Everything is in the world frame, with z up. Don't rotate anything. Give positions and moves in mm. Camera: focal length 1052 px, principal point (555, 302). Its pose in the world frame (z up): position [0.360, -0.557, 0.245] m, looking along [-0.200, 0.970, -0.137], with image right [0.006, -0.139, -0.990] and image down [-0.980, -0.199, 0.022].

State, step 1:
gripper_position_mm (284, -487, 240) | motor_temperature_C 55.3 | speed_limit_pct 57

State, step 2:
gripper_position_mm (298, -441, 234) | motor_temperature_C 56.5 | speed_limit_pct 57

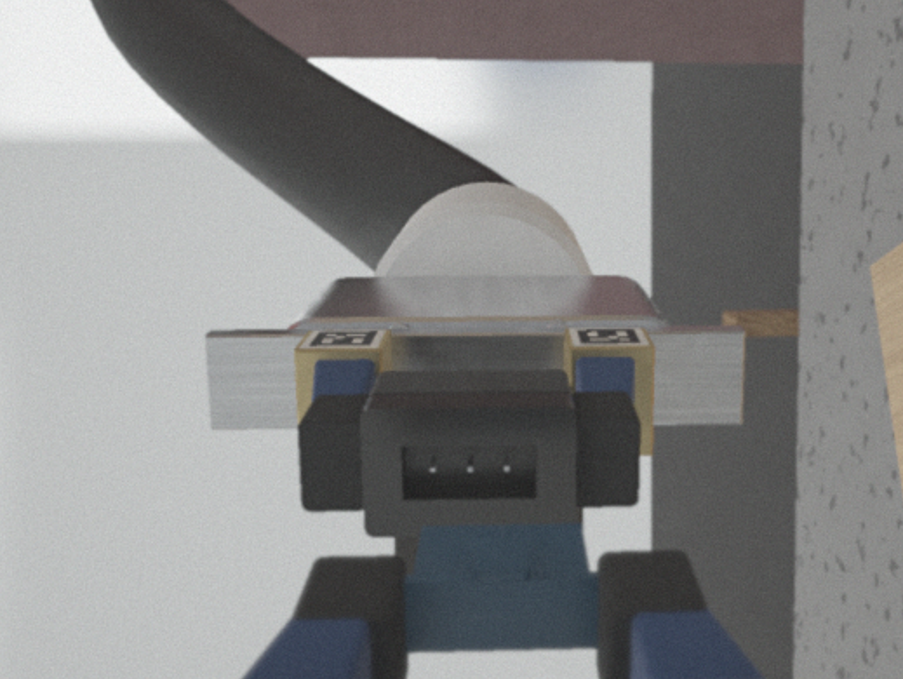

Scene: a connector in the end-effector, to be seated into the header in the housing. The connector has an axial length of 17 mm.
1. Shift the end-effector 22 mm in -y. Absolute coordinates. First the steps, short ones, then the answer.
Now at (298, -441, 234)
Move by (0, -22, 0)
x: 298 + 0 = 298
y: -441 - 22 = -463
z: 234 + 0 = 234
Answer: (298, -463, 234)
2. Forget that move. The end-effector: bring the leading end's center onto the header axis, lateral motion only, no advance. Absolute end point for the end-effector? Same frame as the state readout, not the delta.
(298, -440, 239)
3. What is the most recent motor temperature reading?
56.5 C
